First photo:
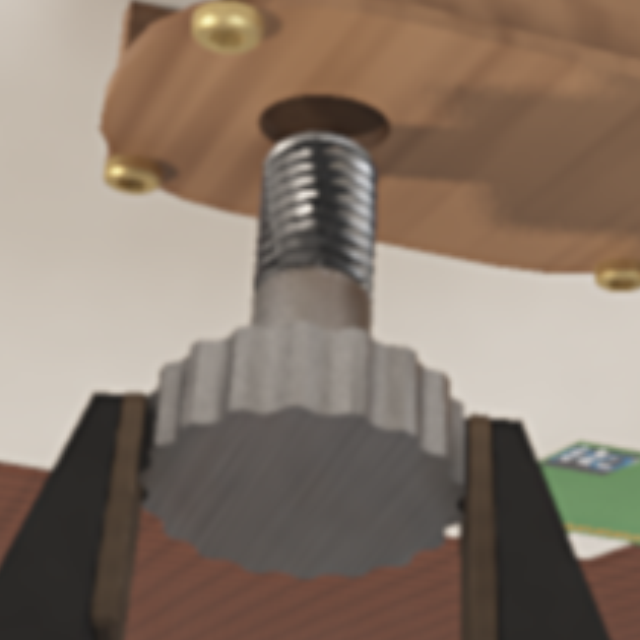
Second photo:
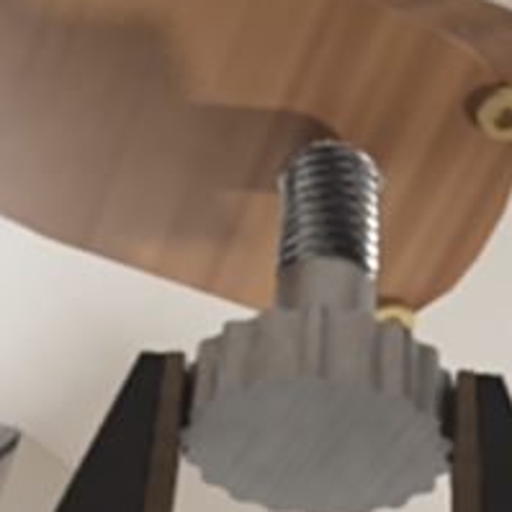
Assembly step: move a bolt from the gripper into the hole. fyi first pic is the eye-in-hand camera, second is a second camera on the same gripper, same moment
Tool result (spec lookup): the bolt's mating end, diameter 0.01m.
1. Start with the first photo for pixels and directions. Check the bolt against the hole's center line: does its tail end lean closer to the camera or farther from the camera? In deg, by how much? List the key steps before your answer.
If it were straight, the bolt would be seen about 64° from end-on
It's seen about 48° from end-on
Its tail end leans 64 - 48 = 16° closer to the camera, so its tip points farther from the camera
So: 16 deg closer

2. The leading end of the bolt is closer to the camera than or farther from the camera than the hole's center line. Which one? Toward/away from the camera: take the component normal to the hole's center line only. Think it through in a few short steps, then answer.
The first photo: tip at (320, 168), hole at (324, 126)
The second photo: tip at (331, 173), hole at (329, 187)
Let g be the gap along the axis, d the offset away from the first photo's camera, and s the offset to the right in the first photo
s ≈ -0.1 mm
In the first photo it looks 3.7 mm out along the axis: 0.89 g + 0.46 d = 3.7
In the second photo it looks -1.5 mm out along the axis: 0.54 g - 0.84 d = -1.5
Solving: g = 2.4 mm, d = 3.3 mm
So: Farther

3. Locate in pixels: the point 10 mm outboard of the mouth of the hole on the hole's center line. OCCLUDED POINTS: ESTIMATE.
(317, 234)

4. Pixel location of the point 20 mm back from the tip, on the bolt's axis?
(309, 358)

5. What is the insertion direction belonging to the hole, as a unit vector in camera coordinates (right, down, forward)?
[0.07, -0.90, 0.43]

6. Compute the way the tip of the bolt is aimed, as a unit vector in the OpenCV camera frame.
[0.07, -0.74, 0.66]

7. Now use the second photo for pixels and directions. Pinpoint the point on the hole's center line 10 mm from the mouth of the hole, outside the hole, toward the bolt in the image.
(326, 241)

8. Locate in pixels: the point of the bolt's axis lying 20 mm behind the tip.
(322, 333)

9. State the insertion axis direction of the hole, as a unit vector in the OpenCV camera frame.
[0.07, -0.53, 0.85]

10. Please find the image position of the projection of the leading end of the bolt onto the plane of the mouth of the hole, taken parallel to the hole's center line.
(332, 160)

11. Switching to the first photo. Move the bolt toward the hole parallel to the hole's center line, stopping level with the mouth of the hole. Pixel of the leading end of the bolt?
(321, 143)

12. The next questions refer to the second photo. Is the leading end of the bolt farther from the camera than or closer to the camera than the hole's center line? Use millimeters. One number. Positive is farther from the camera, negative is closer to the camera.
-3.3

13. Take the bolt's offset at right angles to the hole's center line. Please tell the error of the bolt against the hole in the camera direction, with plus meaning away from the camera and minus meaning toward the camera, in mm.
-3.3 mm
